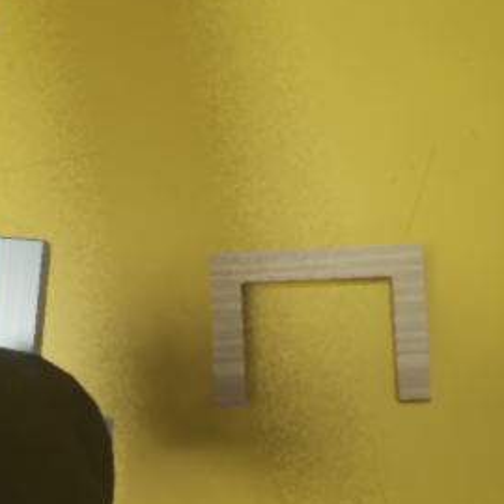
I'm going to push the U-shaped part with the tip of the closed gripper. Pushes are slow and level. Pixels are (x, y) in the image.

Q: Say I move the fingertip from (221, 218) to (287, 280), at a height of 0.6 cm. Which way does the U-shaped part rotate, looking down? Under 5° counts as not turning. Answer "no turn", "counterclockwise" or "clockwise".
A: counterclockwise
